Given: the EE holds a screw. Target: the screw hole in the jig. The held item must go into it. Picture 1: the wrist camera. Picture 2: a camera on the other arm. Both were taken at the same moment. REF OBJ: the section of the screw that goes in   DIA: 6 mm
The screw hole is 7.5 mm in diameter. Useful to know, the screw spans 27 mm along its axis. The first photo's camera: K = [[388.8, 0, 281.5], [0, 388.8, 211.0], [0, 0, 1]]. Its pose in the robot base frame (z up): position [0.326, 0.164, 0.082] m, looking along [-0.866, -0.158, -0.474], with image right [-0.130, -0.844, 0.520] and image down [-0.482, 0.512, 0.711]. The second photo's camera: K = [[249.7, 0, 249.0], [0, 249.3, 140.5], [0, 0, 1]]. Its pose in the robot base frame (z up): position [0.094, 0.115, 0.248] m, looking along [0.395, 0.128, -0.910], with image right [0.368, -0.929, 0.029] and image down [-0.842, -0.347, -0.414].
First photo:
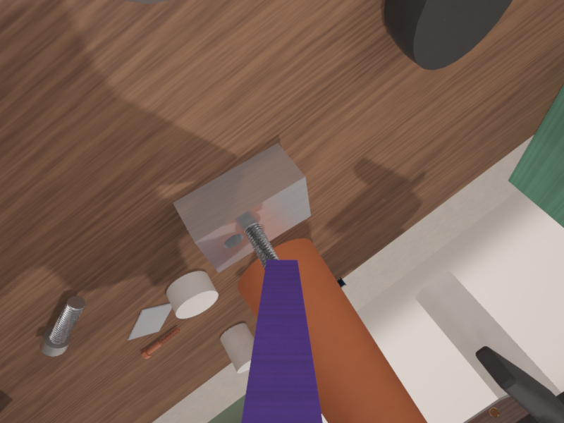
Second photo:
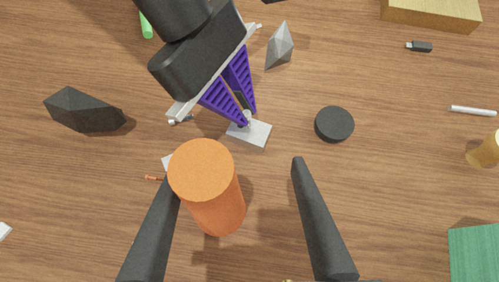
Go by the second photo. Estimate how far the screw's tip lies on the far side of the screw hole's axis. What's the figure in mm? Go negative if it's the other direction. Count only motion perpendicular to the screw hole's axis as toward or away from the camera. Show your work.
The second photo: tip at (248, 125), screw hole at (240, 125)
The first photo: tip at (252, 227), screw hole at (233, 241)
Let g be the gap along the axis, d the offset away from the second photo's camera, and s the offset to the right in the second photo
s ≈ 7.9 mm
In the second photo it looks -0.7 mm out along the axis: 0.47 g + 0.88 d - 0.03 s = -0.7
In the first photo it looks -0.6 mm out along the axis: 0.88 g - 0.45 d - 0.16 s = -0.6
Solving: g = 0.4 mm, d = -0.7 mm
=> -0.7
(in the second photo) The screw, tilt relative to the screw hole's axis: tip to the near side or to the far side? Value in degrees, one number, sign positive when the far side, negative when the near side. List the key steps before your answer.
Tip at (248, 125)
20 mm back along its center line: (246, 116)
If it were straight, that would be at (248, 116)
The difference has a component of 0.6 px to the near side
At about 0.9 px/mm, that's 0.6 / 0.9 = 0.7 mm
Its back end leans asin(0.7 / 20) = 2° that way, so its tip points to the far side
=> 2
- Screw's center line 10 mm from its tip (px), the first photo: (265, 251)
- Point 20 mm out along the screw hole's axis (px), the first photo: (262, 288)
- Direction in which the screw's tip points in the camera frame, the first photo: [-0.46, -0.78, 0.43]
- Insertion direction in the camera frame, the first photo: [-0.52, -0.71, 0.47]
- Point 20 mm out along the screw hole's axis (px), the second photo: (240, 115)
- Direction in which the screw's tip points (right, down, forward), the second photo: [0.06, 0.38, 0.92]
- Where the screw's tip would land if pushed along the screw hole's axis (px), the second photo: (248, 126)
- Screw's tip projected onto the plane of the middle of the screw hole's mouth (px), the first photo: (251, 226)
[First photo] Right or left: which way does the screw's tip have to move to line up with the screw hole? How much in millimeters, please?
Left, 7.7 mm
